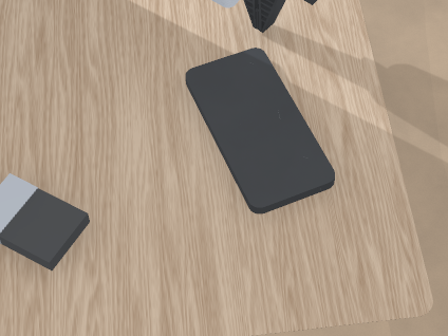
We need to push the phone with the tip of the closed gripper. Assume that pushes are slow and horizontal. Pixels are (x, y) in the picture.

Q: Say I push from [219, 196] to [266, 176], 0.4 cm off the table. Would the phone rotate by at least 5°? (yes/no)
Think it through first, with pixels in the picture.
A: In the picture, it goes mostly right.
The center of mass is at [257, 126].
The push's line passes below the center of mass.
Pushing right, below the center of mass, turns it counterclockwise.
Answer: yes
